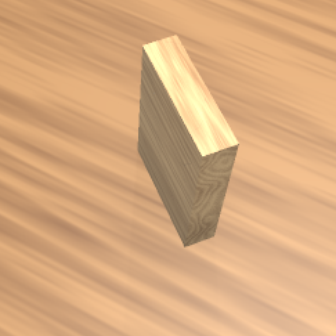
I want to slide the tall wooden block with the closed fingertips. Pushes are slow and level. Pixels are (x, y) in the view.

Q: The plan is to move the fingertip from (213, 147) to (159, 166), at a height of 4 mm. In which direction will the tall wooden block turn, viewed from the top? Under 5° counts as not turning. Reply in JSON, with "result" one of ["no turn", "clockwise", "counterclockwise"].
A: {"result": "counterclockwise"}
